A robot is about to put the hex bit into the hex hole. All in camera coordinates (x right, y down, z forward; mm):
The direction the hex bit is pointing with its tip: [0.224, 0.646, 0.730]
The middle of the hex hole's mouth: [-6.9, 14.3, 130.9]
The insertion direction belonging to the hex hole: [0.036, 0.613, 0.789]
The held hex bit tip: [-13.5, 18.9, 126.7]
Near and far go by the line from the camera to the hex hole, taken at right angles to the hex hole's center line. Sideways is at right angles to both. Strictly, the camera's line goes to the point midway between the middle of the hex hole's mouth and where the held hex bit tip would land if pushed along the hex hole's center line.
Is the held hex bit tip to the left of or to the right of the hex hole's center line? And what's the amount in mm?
left, 7.7 mm
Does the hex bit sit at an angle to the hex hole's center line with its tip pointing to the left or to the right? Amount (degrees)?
right, 10 degrees
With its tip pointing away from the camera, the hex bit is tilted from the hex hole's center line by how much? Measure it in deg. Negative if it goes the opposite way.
-6
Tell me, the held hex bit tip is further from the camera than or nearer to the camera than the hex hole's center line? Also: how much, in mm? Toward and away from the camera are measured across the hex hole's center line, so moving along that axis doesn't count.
nearer, 4.6 mm
